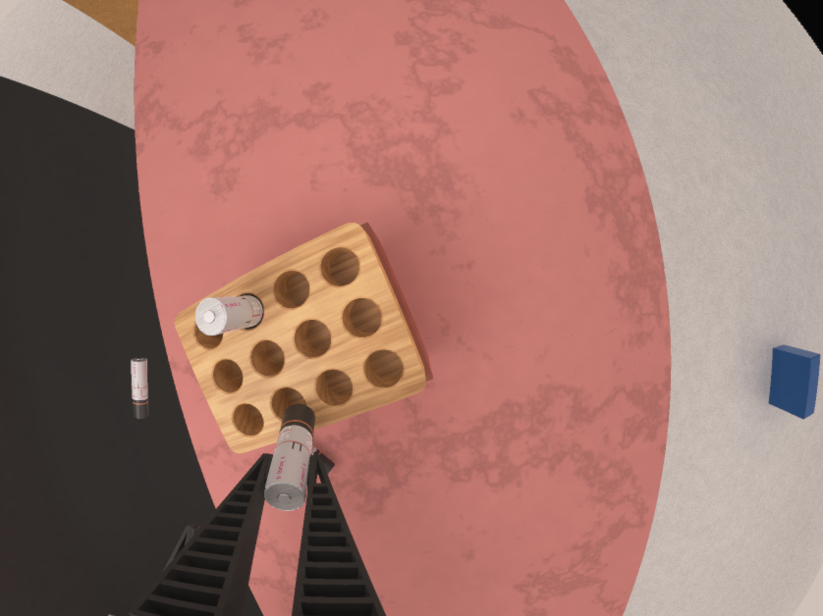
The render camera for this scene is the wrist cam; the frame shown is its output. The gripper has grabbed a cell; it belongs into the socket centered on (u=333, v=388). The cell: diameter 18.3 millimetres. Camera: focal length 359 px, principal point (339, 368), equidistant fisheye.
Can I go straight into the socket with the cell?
Not yet. Swing the cell's tail end 11° left and 13° up in the image, pivoting on its tip. Move the cell 19.6 mm right and 17.6 mm up in the image. Then push it straight in.
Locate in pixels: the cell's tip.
(299, 416)
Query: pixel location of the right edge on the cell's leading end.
(315, 416)
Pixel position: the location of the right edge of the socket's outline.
(352, 389)
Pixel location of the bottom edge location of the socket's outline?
(333, 406)
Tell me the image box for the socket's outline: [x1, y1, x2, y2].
[315, 369, 352, 406]
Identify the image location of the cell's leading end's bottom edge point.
(300, 429)
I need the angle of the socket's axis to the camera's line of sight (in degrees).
20°
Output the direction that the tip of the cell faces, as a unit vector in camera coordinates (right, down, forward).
[0.01, -0.42, 0.91]
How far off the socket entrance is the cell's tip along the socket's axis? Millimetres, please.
2.6 mm
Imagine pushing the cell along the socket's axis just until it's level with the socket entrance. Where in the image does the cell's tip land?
(301, 415)
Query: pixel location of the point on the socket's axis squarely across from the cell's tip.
(332, 389)
